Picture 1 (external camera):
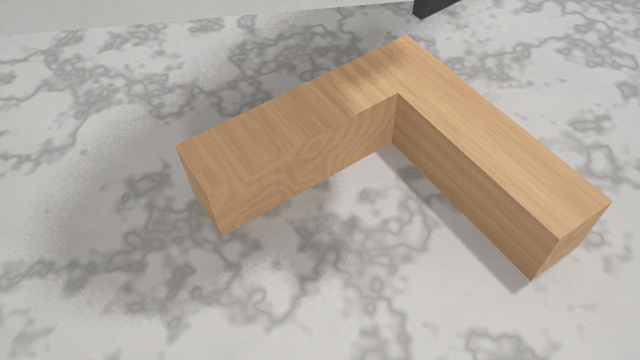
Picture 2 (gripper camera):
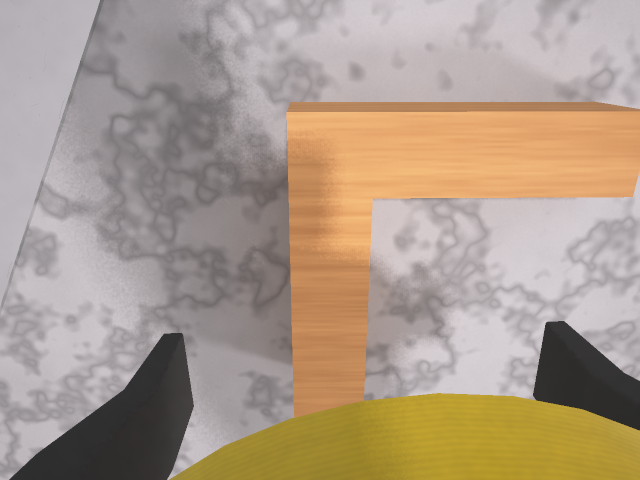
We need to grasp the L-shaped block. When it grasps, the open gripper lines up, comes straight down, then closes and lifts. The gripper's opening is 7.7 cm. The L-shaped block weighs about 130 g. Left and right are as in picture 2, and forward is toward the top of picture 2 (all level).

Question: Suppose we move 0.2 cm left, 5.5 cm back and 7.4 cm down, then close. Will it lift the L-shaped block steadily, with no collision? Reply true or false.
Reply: true

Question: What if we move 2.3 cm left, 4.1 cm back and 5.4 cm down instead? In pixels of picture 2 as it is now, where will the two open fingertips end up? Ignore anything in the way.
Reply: [171, 372] and [387, 366]

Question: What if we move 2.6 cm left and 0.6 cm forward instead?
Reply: [65, 350] and [425, 339]

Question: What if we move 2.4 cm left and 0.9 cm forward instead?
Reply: [67, 337] and [431, 325]
